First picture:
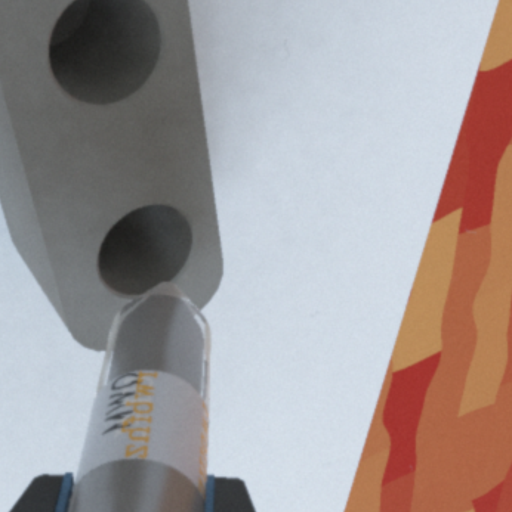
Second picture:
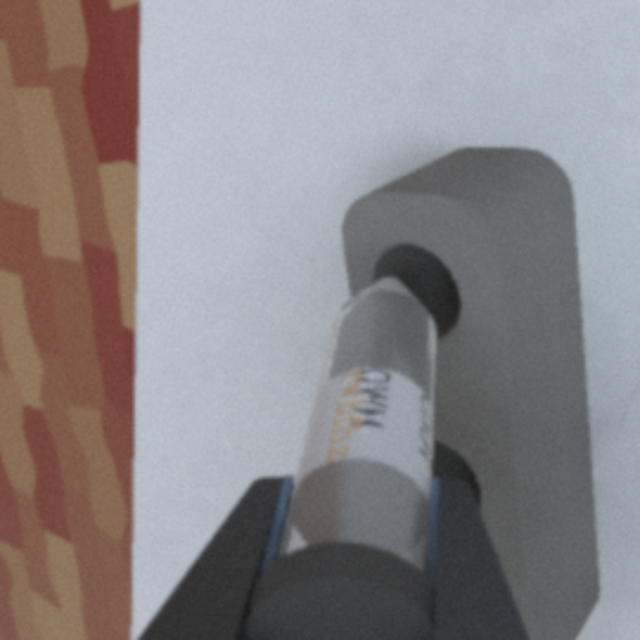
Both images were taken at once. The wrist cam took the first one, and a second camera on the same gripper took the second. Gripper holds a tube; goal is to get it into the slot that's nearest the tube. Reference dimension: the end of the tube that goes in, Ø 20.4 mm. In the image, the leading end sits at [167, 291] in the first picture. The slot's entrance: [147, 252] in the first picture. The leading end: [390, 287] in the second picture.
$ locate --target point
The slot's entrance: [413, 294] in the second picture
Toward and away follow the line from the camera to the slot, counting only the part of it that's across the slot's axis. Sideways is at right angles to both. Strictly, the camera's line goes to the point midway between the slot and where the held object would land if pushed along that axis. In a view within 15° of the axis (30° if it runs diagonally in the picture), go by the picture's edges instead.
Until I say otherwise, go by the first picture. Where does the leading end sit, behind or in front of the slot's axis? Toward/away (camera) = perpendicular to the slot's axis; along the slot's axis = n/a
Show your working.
The first picture: leading end at [167, 291], slot at [147, 252]
The second picture: leading end at [390, 287], slot at [413, 294]
Let g be the gap along the axis, d the offset away from the first picture's camera, and s the offset to the right in the first picture
s ≈ -2.5 mm
In the first picture it looks 9.3 mm out along the axis: 0.64 g + 0.77 d + 0.01 s = 9.3
In the second picture it looks -4.2 mm across the axis (down is positive): -0.98 d - 0.19 s = -4.2
Solving: g = 8.8 mm, d = 4.8 mm
Answer: Behind
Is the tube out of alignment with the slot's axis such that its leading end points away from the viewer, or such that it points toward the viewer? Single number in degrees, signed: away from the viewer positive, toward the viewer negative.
21
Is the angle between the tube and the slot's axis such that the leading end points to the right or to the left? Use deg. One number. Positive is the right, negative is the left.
22
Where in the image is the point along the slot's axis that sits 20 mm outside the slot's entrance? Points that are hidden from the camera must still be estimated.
[188, 298]
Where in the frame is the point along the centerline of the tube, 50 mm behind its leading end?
[146, 443]
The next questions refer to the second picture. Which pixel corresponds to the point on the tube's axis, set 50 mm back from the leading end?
[369, 443]
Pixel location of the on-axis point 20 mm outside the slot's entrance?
[361, 330]
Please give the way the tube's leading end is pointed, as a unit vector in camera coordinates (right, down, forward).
[0.03, -0.43, 0.90]
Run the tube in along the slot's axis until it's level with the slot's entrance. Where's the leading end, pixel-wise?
[412, 272]
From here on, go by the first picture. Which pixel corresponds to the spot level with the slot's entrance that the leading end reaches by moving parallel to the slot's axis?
[149, 271]
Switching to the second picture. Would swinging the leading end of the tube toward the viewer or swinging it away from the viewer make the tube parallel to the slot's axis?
Toward
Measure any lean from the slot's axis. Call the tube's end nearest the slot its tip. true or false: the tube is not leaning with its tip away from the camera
false
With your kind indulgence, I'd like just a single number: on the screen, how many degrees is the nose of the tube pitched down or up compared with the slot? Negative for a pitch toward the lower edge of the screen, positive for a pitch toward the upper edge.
+23°
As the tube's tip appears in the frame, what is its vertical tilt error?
Tip tilted up
